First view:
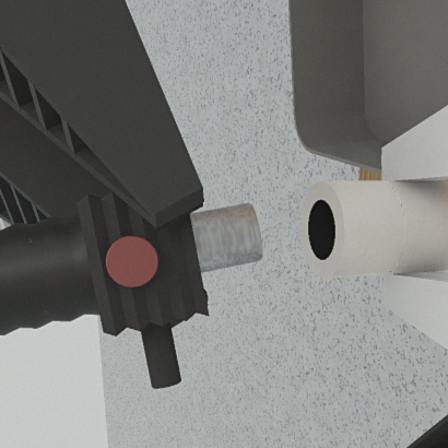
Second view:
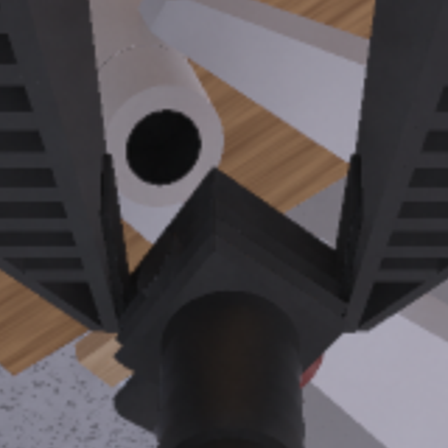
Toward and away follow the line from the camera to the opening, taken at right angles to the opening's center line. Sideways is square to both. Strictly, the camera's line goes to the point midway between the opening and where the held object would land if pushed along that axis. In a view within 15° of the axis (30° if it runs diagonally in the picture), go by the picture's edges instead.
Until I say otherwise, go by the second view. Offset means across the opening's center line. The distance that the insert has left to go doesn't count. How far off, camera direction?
5 mm too far from the camera.
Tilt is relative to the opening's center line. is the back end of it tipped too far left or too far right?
left
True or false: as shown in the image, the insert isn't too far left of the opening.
True
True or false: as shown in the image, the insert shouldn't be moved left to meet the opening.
False
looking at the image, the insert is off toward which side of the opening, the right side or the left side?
the right side
